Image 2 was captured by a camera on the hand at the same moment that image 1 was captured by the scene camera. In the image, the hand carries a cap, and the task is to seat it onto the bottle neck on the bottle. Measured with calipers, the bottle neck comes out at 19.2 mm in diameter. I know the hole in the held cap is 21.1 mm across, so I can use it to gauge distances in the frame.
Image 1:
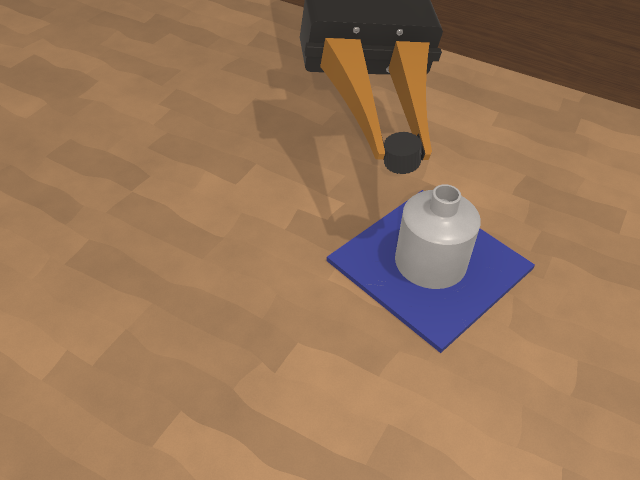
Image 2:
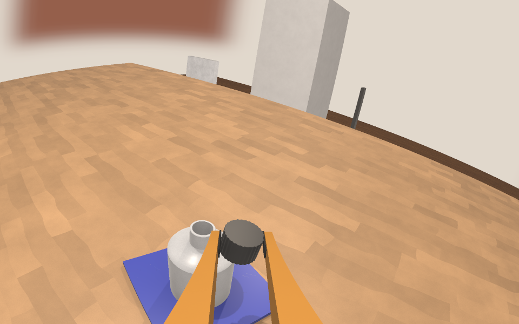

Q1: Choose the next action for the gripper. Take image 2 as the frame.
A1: Swing the cap's rear end 7° left, pivoting on its lower end. Shift the cap 25.6 mm left and 26.7 mm away from the camera. Then guide it straight on.
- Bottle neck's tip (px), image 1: (447, 193)
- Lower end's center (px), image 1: (402, 161)
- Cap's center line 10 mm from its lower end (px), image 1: (402, 150)
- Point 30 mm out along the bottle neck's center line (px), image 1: (455, 159)
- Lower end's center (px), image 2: (238, 250)
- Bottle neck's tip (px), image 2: (202, 228)
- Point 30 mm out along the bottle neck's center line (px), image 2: (204, 194)
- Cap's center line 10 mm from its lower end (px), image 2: (242, 239)
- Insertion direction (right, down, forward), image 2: [-0.16, 0.89, 0.44]
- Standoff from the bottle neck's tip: 7.6 mm
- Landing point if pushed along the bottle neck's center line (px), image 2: (236, 258)
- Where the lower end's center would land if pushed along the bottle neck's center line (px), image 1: (401, 170)
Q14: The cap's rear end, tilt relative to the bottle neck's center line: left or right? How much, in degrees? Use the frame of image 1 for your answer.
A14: Left, 7°
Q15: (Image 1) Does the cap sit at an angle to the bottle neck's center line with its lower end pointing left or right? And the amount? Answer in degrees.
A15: Right, 7°
